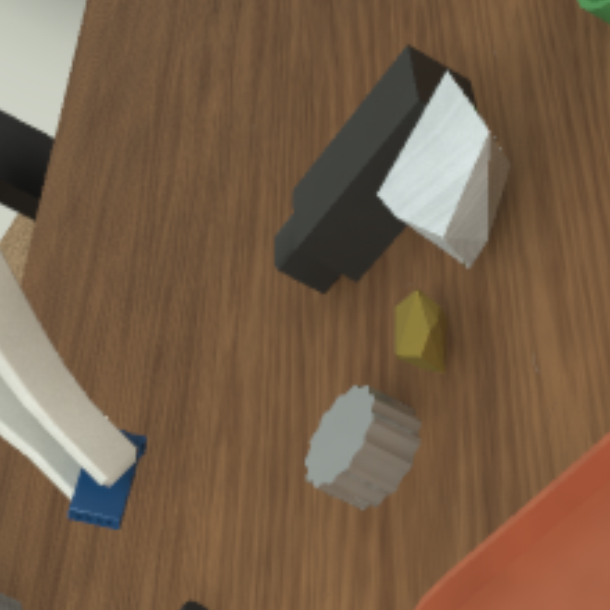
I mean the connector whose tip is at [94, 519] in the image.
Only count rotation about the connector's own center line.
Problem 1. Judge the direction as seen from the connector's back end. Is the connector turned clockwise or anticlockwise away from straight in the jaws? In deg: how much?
27 degrees clockwise
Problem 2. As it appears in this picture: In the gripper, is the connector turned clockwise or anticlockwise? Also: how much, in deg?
27 degrees anticlockwise
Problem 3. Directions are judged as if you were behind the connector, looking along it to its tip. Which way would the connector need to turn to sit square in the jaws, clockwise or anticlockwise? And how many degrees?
27 degrees anticlockwise
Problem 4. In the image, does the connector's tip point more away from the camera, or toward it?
Toward
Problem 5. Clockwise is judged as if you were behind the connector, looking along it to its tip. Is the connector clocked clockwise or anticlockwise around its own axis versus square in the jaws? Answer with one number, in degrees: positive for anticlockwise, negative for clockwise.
-27
